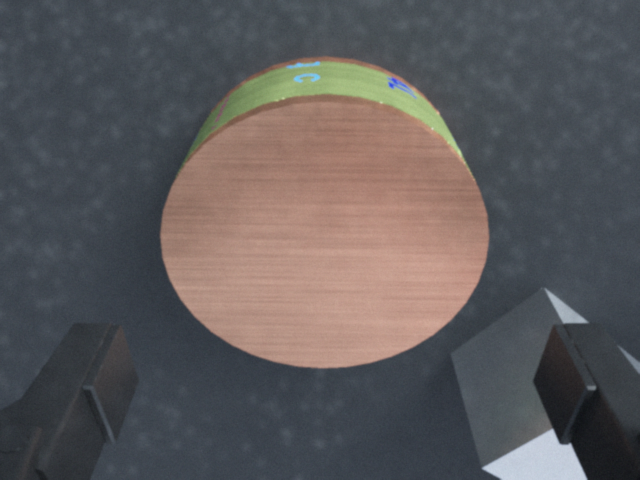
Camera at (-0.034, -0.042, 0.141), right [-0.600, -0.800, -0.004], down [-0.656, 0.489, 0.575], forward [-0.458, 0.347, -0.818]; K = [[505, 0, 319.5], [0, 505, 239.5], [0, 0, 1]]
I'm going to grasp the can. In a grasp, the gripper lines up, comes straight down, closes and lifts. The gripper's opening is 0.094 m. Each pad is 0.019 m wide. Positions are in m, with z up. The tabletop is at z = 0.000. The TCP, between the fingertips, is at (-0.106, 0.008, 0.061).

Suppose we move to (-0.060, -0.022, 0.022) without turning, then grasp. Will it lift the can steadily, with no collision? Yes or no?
No

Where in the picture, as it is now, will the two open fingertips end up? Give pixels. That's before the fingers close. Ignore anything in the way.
(115, 60) and (525, 59)

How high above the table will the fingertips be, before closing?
0.022 m
